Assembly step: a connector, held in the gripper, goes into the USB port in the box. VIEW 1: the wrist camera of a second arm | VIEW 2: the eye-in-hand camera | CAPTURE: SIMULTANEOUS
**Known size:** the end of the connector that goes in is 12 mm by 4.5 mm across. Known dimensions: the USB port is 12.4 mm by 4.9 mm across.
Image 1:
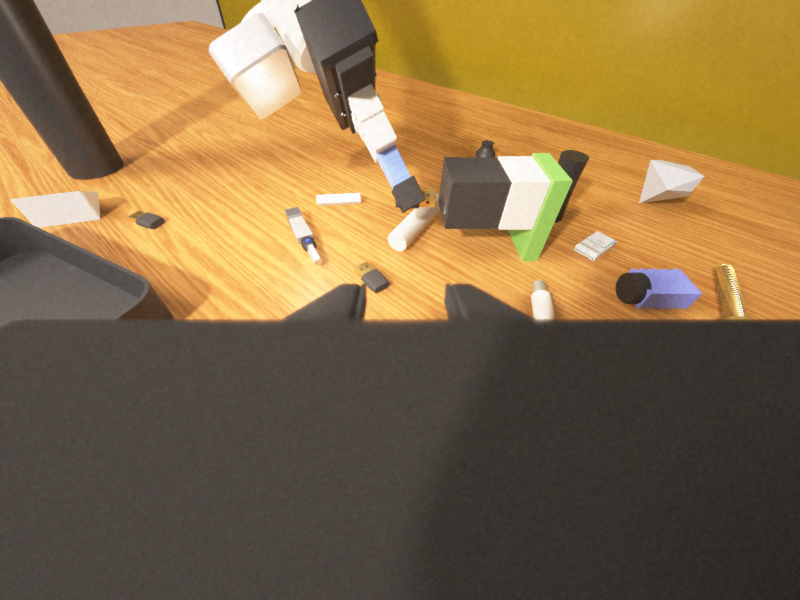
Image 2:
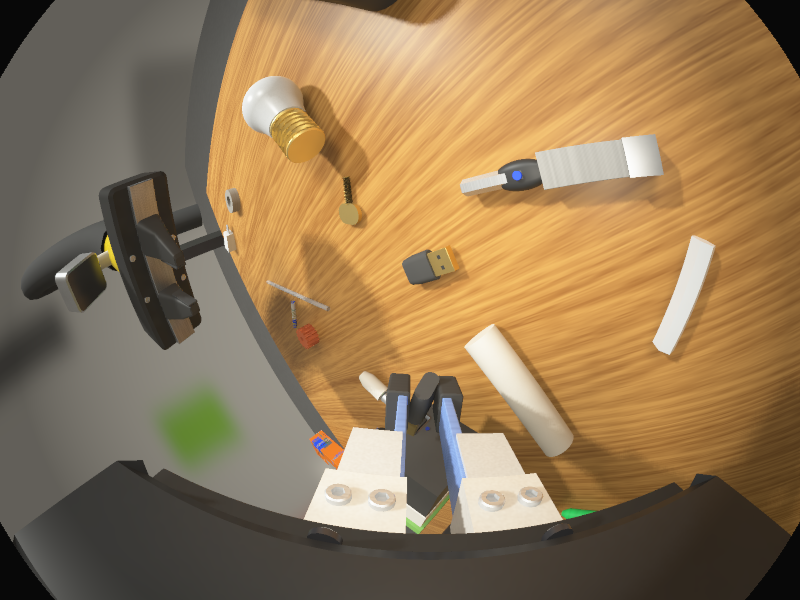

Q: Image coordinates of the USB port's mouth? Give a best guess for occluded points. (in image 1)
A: (445, 206)
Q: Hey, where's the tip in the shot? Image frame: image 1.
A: (435, 198)
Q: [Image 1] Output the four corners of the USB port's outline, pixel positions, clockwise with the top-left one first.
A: (446, 197), (447, 201), (444, 215), (443, 212)
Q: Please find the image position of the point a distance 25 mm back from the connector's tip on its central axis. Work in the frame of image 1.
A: (401, 197)
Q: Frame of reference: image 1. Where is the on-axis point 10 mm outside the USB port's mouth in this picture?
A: (432, 206)
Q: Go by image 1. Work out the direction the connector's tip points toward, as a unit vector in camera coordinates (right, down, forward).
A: [1.00, 0.02, -0.03]
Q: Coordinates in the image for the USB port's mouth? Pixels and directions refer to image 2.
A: (418, 422)
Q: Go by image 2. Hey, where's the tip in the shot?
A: (414, 424)
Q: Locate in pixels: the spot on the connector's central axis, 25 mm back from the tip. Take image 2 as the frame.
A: (425, 392)
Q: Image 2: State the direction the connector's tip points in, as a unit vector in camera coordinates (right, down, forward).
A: [-0.12, 0.81, 0.57]
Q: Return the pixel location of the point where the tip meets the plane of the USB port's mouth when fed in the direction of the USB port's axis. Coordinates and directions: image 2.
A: (413, 433)
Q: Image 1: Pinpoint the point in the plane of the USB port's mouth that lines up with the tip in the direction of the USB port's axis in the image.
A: (446, 198)
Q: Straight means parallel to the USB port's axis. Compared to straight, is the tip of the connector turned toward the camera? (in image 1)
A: Yes
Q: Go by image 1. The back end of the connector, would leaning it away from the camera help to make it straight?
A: No
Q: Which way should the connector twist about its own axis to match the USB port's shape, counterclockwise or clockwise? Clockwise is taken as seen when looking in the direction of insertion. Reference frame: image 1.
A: Clockwise
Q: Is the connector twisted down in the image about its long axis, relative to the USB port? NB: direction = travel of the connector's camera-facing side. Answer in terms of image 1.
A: No
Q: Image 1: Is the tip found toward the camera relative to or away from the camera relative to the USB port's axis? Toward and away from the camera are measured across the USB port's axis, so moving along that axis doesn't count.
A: Toward
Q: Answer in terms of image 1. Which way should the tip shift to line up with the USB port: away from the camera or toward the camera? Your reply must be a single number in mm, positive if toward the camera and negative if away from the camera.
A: -1.9
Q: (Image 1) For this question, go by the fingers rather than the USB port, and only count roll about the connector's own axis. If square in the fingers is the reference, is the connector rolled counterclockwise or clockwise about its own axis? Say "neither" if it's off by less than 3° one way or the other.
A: Clockwise
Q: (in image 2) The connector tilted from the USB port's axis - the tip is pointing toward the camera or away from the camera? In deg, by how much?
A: Away, 1°
